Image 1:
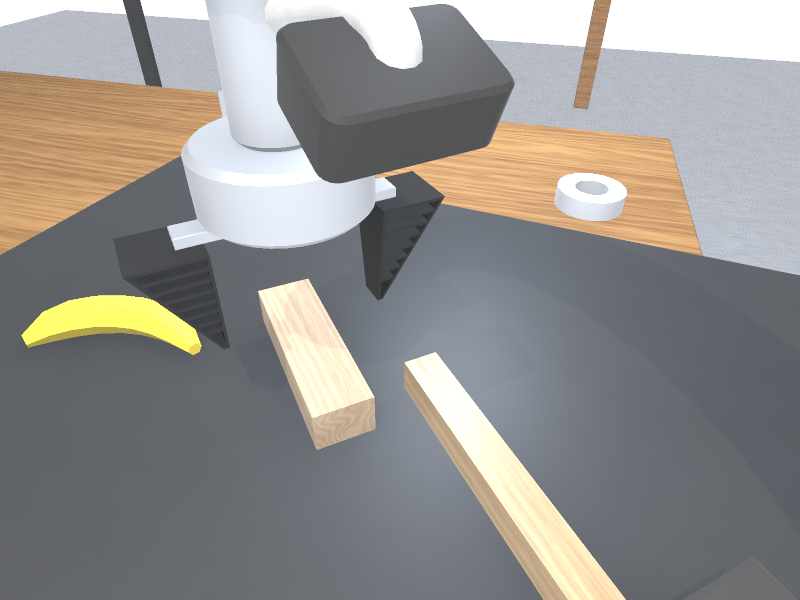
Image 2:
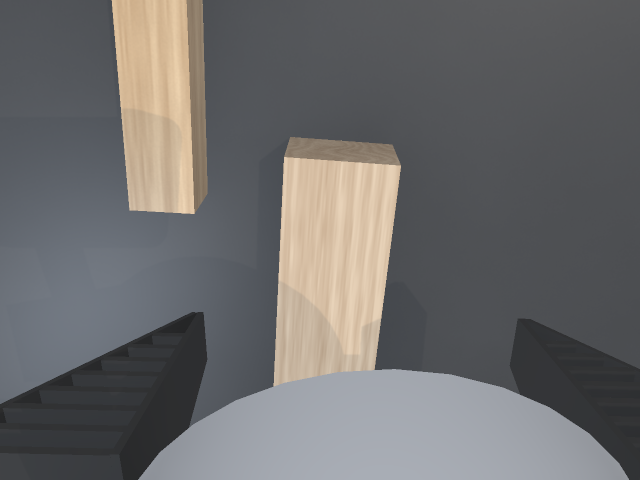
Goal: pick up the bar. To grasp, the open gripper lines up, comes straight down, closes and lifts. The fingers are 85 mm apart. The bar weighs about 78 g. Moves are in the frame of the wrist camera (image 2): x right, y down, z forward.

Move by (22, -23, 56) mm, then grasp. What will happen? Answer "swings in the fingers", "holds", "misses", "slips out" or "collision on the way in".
collision on the way in

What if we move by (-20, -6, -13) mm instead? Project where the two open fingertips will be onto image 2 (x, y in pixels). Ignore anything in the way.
(117, 319) and (453, 326)

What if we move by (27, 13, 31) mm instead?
(305, 358) and (562, 363)

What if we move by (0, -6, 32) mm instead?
(224, 303) and (480, 308)

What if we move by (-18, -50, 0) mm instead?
(138, 155) and (446, 160)

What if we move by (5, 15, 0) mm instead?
(223, 388) and (531, 395)
